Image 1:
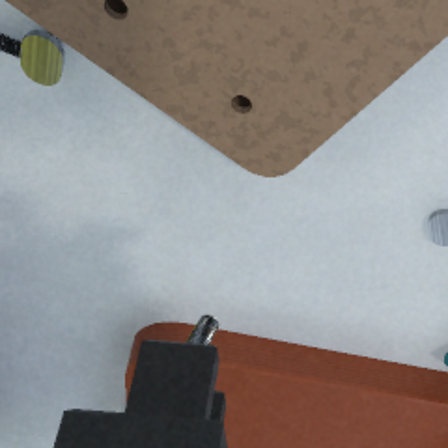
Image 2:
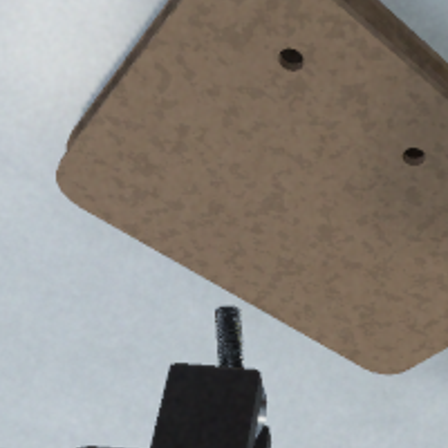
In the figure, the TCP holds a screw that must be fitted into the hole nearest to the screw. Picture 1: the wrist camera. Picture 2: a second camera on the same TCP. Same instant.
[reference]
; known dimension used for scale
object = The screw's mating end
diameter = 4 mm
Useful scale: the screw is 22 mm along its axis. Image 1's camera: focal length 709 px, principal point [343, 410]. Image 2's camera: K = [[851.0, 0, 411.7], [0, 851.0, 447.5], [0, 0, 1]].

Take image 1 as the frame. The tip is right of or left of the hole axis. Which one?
Right
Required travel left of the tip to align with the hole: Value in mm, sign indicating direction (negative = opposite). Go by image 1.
2
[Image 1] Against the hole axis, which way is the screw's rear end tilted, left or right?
Left
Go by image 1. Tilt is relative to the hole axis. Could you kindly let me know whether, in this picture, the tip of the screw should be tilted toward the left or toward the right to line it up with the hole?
The tip should be tilted toward the left.
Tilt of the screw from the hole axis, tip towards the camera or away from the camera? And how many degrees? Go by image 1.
Away, 11°
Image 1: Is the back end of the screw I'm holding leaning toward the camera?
Yes.
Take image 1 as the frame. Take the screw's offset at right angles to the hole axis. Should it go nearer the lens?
Yes
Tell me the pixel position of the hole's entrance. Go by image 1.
[241, 104]
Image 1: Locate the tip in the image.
[209, 322]
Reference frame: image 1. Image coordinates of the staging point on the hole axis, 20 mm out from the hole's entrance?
[230, 163]
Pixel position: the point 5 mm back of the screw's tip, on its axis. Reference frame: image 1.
[200, 338]
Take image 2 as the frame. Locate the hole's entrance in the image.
[291, 60]
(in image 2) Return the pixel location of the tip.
[227, 310]
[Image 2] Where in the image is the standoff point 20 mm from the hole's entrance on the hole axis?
[276, 131]
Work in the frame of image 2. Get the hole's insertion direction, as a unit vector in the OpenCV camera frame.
[0.06, -0.87, 0.50]
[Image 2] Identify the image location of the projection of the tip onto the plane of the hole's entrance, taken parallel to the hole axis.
[282, 52]
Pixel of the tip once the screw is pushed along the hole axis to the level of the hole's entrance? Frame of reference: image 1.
[248, 110]
